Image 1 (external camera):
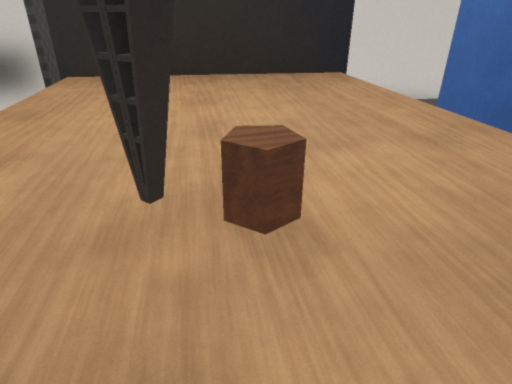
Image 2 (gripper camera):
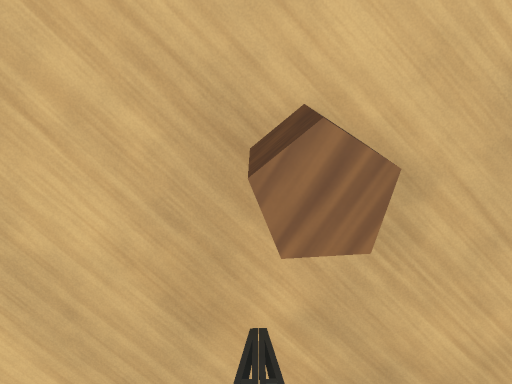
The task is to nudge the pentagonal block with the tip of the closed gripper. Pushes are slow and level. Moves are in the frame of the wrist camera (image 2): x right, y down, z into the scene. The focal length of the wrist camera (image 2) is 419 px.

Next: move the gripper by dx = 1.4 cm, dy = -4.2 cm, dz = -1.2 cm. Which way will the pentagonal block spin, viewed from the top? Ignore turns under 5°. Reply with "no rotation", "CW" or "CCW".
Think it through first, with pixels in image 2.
The push goes from [258, 337] to [303, 219].
In image 2, it goes mostly up.
The center of mass is at [314, 177]. Projected to the push's height, it's at [316, 181].
The push's line passes through the center of mass.
Pushing up, through the center of mass, slides it with almost no turn.
Answer: no rotation
